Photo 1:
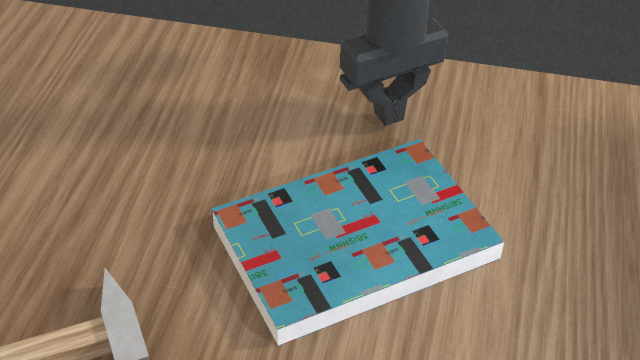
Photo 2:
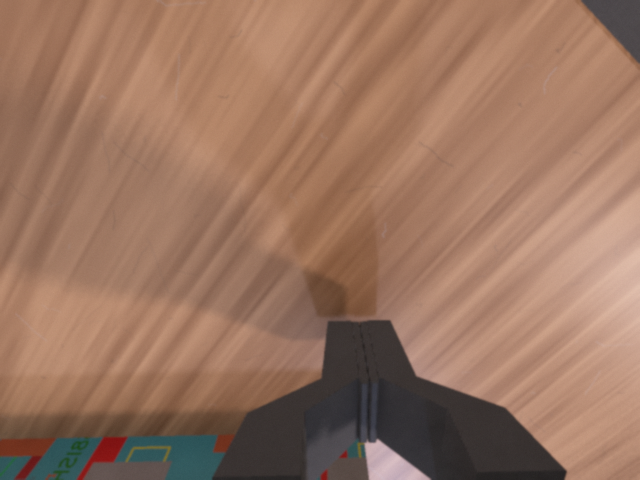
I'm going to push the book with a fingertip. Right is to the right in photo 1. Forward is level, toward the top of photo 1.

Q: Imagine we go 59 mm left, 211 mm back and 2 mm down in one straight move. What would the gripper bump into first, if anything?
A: The book
